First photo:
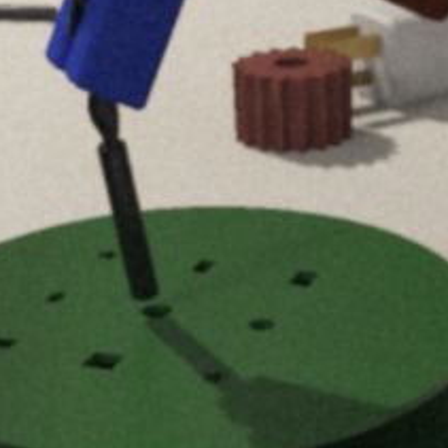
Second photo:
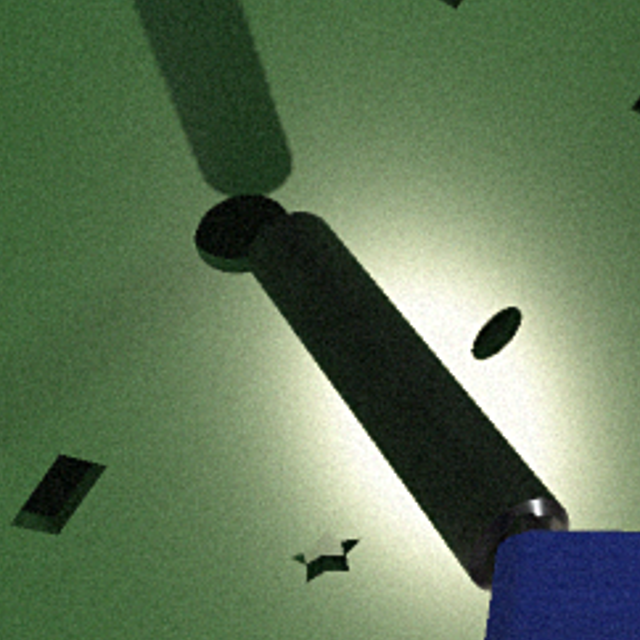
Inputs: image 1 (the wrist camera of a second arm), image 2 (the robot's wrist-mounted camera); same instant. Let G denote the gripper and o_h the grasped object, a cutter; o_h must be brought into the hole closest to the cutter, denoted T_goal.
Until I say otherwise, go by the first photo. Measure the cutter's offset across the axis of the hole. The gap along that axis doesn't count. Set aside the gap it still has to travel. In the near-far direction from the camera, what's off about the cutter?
It's too near the camera.
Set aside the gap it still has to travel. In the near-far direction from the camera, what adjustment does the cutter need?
Move it farther from the camera.
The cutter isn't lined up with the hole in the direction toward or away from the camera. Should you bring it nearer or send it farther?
Farther
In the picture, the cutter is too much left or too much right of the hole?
Too much left
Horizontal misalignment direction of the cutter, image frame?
left
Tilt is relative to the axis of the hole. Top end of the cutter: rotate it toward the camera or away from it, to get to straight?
Away
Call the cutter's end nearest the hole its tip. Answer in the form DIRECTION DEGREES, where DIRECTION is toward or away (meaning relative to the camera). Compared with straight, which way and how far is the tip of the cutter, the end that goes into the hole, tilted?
away 4
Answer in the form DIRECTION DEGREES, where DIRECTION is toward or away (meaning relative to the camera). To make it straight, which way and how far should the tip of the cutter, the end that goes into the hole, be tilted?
toward 4
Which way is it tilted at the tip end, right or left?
right
